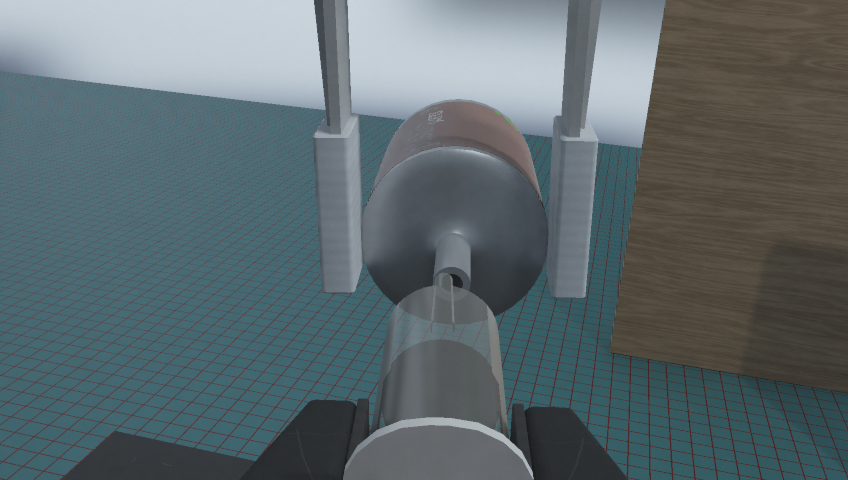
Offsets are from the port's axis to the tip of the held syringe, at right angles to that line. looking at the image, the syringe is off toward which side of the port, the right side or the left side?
the left side
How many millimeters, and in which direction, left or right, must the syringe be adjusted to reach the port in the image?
2 mm, right
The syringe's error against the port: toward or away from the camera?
Toward
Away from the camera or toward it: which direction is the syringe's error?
Toward the camera.
